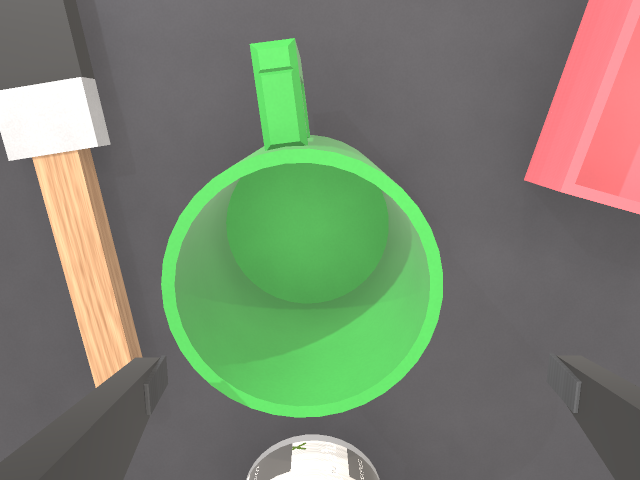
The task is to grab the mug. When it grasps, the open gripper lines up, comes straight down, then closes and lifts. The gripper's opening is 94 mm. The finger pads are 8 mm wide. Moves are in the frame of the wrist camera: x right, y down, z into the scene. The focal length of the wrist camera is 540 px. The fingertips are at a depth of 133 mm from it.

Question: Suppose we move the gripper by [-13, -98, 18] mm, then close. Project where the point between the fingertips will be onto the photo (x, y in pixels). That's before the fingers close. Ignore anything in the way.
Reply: [306, 2]

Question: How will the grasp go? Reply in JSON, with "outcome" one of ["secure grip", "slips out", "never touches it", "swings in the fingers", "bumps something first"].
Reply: {"outcome": "never touches it"}

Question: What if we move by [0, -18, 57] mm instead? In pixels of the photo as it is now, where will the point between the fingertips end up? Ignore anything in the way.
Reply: [346, 280]

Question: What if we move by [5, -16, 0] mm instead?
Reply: [379, 304]

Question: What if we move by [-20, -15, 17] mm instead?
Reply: [280, 301]

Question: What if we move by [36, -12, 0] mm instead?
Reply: [503, 319]

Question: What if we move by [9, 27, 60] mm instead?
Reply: [372, 402]

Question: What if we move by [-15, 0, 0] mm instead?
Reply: [297, 368]
